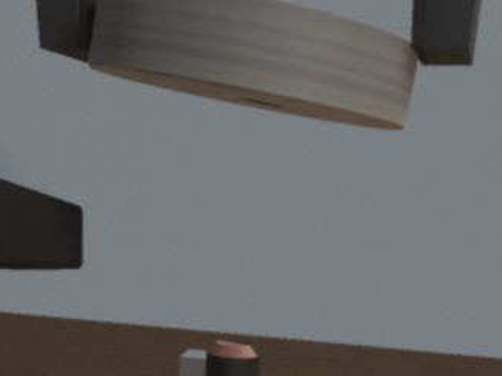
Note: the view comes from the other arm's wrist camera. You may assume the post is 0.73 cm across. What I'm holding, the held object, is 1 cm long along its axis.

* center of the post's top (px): (234, 343)
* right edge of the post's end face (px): (252, 344)
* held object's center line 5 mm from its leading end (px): (255, 60)
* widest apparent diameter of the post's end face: 36 px
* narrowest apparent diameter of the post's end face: 7 px
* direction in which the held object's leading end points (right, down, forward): [-0.19, 0.97, 0.15]
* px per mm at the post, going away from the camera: 1.4
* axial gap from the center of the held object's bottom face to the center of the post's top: 31.7 mm
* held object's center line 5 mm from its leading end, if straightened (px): (251, 60)
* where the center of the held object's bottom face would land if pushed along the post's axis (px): (233, 345)
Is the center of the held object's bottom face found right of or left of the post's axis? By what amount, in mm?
left, 0.2 mm
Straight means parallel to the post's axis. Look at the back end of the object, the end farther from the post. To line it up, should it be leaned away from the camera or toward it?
Away
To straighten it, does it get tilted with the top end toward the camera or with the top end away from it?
Top away
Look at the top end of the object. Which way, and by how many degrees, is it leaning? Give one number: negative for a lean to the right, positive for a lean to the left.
-6.4°
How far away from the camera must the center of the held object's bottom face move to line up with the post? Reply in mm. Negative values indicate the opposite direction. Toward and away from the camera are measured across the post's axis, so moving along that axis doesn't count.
+1.6
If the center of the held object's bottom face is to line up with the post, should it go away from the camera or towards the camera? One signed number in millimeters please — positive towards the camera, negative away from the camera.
-1.6
